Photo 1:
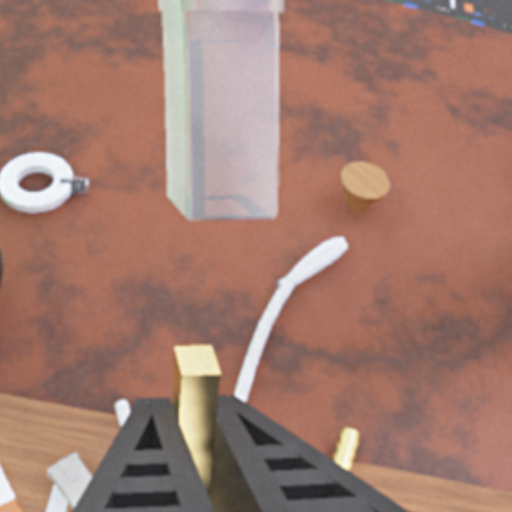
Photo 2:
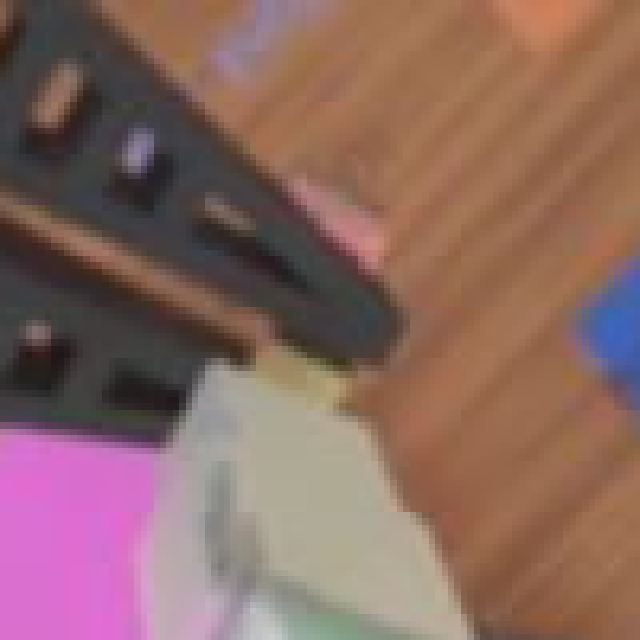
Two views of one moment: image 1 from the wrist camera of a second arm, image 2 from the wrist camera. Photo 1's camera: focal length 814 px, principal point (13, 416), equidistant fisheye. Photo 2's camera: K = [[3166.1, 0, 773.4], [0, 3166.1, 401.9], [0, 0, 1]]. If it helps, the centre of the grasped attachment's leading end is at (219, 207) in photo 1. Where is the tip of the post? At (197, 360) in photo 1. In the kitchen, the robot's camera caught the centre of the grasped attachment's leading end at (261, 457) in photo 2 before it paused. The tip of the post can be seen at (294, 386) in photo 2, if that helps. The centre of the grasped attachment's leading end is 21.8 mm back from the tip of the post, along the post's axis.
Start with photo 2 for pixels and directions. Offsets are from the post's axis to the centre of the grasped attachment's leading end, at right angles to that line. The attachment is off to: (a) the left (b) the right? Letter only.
a
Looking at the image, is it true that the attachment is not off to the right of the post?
Yes
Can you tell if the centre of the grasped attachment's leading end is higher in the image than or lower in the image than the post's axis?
lower
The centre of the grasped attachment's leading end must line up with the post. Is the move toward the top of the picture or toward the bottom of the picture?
up
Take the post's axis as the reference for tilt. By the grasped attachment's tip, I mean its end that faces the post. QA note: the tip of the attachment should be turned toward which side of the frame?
Right
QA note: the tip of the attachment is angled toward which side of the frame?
Left
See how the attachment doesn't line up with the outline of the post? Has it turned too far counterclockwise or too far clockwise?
counterclockwise
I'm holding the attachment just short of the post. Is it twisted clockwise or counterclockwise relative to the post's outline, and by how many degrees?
Counterclockwise, 3 degrees.
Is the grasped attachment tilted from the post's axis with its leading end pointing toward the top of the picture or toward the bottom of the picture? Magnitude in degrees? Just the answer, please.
3° up
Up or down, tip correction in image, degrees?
Down 3°
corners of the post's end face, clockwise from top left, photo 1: (174, 346), (211, 345), (220, 373), (182, 375)
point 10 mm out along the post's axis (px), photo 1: (201, 292)
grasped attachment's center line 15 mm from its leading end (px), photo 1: (219, 81)
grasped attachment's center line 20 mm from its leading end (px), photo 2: (282, 536)
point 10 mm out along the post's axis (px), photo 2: (290, 411)
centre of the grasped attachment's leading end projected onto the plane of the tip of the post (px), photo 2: (273, 399)
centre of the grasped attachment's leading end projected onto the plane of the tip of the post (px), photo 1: (210, 363)
